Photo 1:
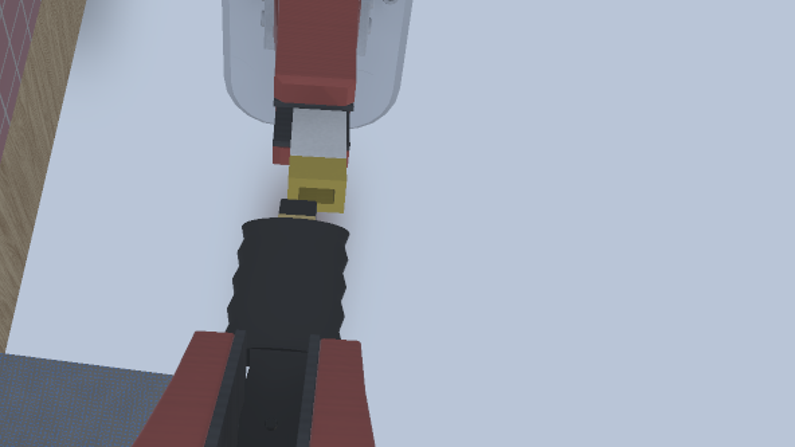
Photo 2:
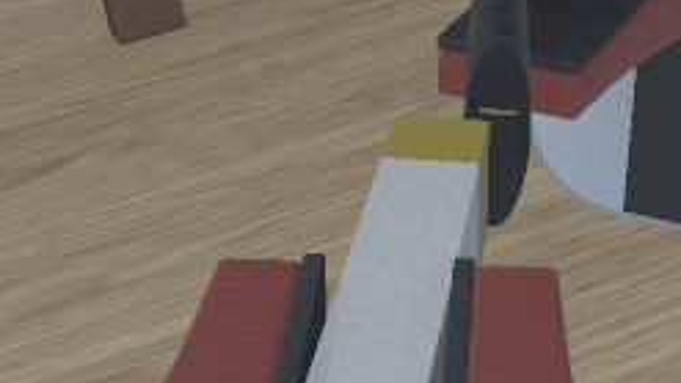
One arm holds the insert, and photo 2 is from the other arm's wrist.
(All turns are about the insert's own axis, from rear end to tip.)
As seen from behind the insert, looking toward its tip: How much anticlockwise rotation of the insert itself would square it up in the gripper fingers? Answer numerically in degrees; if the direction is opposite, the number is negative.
0
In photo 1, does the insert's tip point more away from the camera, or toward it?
away
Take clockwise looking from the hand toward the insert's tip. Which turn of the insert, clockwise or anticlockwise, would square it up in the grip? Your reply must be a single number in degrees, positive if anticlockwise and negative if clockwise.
0
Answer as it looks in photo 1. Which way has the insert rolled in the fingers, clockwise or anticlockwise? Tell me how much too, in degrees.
0°
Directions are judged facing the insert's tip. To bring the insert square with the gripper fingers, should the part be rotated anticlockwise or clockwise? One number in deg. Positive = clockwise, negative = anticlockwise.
0
